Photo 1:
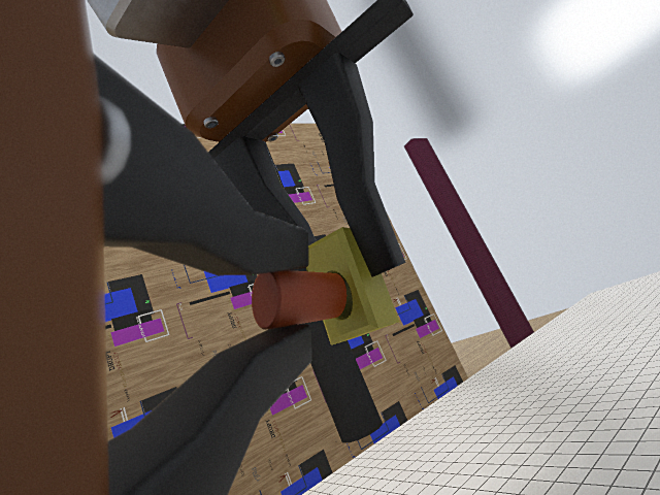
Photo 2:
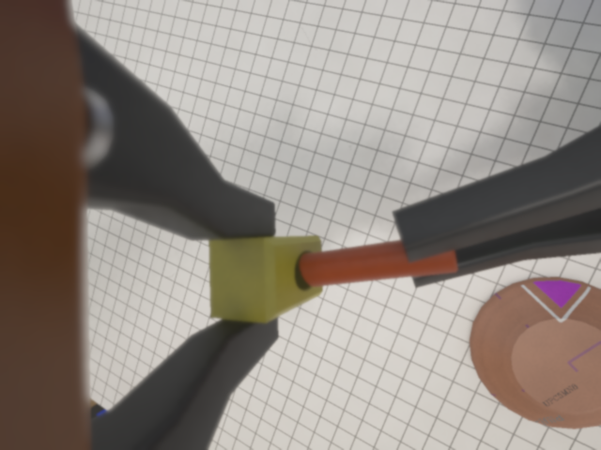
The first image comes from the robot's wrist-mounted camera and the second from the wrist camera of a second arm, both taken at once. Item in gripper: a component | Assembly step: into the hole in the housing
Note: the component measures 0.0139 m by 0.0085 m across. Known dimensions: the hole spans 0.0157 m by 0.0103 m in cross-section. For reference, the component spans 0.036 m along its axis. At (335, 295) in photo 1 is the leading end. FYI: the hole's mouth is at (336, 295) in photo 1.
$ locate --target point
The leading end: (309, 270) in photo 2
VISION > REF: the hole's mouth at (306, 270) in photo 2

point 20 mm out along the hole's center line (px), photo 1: (295, 299)
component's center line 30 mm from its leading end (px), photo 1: (280, 298)
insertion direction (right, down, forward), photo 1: [0.57, 0.04, 0.82]
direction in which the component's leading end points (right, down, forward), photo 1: [0.46, 0.09, 0.88]
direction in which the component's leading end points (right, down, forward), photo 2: [-0.91, 0.17, 0.39]
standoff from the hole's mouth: 0.7 mm
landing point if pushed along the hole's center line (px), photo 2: (306, 270)
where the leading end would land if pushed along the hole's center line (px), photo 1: (336, 295)
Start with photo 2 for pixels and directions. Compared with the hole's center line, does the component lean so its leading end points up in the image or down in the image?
down
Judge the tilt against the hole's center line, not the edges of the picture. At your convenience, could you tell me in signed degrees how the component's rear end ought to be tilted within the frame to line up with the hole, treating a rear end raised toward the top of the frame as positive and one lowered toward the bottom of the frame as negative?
-8°
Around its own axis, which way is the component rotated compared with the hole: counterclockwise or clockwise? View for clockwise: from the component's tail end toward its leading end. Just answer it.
clockwise
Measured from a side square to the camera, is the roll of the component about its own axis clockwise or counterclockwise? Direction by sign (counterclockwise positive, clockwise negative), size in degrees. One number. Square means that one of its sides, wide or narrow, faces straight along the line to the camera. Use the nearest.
-18
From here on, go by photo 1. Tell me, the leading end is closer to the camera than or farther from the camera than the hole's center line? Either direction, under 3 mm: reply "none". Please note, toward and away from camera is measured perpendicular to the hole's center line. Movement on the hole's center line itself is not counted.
none
